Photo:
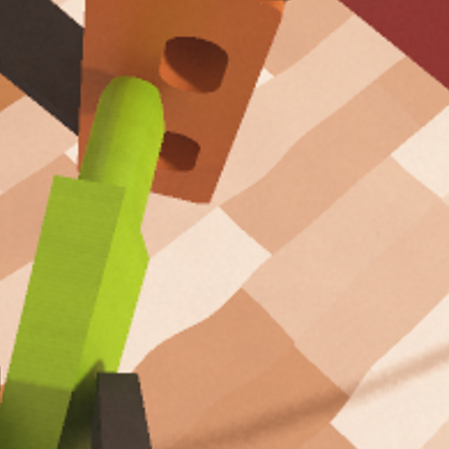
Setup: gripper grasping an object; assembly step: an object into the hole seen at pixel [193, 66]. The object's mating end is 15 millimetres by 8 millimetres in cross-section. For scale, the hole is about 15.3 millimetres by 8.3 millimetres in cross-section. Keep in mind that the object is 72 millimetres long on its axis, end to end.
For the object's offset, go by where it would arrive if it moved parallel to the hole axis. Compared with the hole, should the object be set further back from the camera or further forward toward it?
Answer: Further forward

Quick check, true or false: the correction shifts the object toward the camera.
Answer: True

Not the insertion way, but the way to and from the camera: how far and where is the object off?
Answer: 10 mm too far from the camera

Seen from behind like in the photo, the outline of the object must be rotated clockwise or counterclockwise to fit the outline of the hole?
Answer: clockwise

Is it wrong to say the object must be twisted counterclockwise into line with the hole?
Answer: Yes

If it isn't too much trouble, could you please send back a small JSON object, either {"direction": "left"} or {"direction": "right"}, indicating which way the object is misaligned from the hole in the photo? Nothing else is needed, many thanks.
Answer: {"direction": "left"}

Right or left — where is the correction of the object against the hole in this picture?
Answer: Right

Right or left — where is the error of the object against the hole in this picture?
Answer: Left

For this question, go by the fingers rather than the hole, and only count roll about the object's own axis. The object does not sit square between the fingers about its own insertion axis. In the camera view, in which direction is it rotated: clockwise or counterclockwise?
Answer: Counterclockwise
